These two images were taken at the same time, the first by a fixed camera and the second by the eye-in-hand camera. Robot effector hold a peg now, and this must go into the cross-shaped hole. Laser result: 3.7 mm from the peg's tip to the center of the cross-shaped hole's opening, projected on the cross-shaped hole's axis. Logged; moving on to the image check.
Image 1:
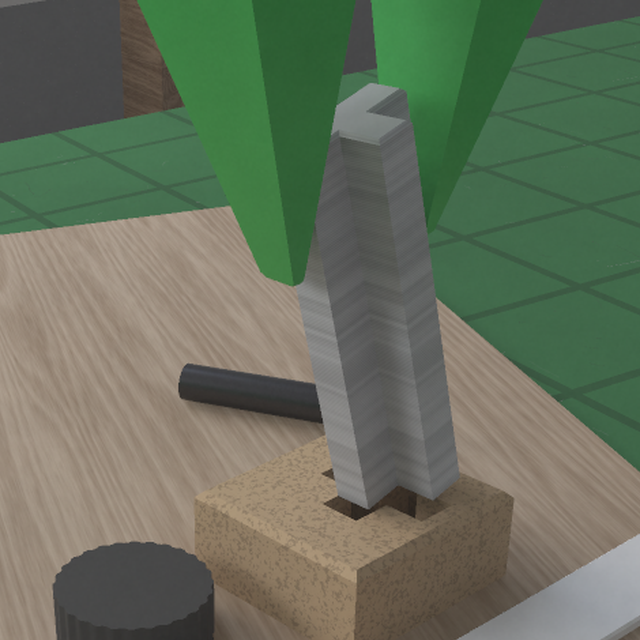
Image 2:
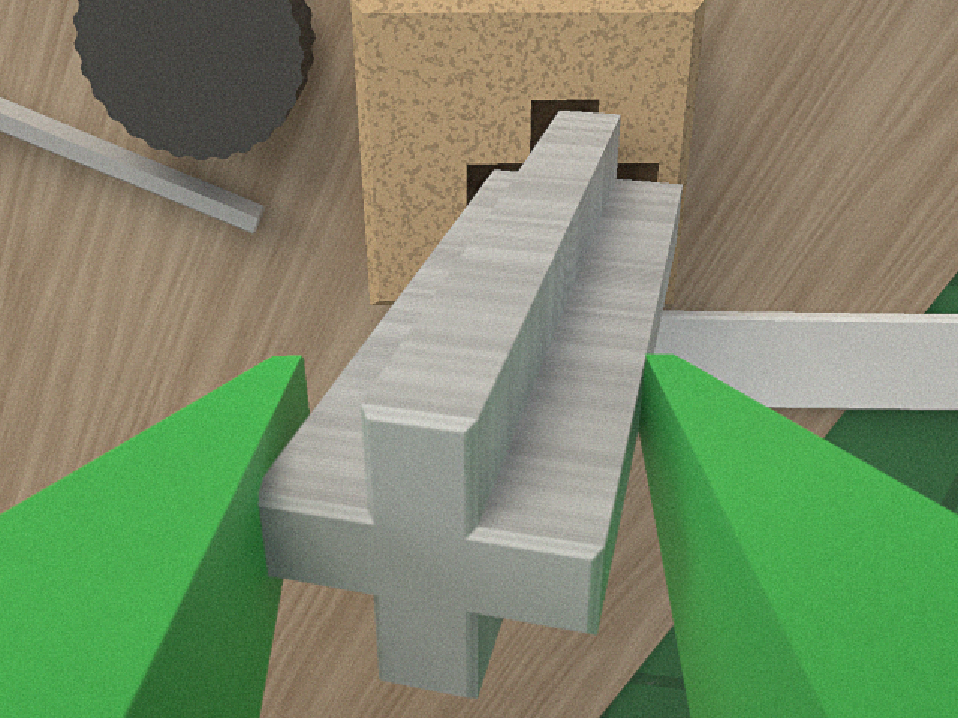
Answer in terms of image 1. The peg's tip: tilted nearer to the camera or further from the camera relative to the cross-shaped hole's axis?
further

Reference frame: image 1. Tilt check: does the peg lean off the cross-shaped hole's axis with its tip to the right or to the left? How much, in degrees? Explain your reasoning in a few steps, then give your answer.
Tip at (396, 470)
50 mm back along its center line: (365, 285)
If it were straight, that would be at (409, 262)
The difference has a component of 42.5 px to the left
At about 4.87 px/mm, that's 42.5 / 4.87 = 8.7 mm
Its rear end leans asin(8.7 / 50) = 10° that way, so its tip points to the right
Final answer: 10° right
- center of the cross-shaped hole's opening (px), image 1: (384, 489)
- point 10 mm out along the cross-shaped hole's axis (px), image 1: (387, 450)
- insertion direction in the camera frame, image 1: [0.06, 0.86, 0.51]
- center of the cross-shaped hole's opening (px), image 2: (561, 194)
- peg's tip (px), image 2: (585, 203)
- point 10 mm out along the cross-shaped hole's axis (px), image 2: (566, 218)
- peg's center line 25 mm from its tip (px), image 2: (557, 265)
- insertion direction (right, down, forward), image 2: [-0.01, -0.50, 0.87]
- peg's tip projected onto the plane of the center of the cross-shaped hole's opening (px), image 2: (583, 195)
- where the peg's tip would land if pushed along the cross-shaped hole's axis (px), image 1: (395, 484)
